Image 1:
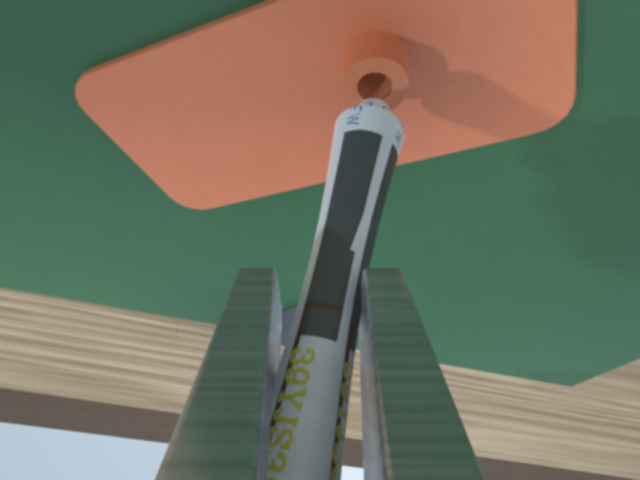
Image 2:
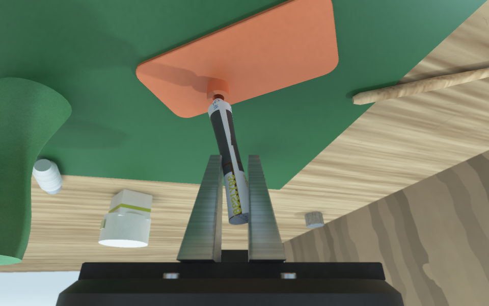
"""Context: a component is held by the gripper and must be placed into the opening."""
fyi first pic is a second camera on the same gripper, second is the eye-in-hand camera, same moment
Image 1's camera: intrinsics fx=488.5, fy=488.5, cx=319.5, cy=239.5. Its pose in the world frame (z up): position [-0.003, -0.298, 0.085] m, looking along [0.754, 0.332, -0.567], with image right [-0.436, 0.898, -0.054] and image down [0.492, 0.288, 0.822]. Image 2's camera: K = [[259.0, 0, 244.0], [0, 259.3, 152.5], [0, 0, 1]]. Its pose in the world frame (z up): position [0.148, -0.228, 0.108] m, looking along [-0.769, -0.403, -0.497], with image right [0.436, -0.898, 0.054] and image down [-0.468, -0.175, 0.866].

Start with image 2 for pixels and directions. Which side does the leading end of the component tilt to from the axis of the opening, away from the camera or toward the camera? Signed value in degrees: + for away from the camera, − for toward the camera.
5
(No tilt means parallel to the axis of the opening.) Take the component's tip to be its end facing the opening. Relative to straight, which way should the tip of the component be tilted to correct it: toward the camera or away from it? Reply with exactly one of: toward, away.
toward
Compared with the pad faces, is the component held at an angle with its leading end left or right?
left
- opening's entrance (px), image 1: (374, 87)
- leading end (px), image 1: (374, 109)
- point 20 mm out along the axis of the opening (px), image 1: (375, 167)
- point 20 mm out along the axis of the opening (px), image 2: (218, 128)
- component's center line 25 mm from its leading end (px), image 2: (226, 139)
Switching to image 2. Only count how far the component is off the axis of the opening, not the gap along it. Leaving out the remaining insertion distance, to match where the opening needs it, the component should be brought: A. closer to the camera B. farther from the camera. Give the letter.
B
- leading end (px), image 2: (217, 102)
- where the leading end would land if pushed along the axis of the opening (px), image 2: (217, 96)
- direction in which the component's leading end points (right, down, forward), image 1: [0.21, -0.84, 0.50]
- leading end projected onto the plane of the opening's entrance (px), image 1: (374, 94)
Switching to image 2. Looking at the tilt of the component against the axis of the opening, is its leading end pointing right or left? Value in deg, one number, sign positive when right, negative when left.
-9
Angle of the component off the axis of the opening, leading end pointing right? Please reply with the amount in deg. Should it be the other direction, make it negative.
-9
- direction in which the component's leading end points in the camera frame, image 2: [-0.21, -0.81, 0.54]
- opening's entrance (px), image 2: (218, 98)
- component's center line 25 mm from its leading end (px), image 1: (348, 223)
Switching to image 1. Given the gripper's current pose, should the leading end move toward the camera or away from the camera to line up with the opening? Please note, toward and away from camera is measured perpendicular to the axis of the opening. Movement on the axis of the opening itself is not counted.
toward
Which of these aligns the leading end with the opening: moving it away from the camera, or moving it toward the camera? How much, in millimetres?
2 mm toward
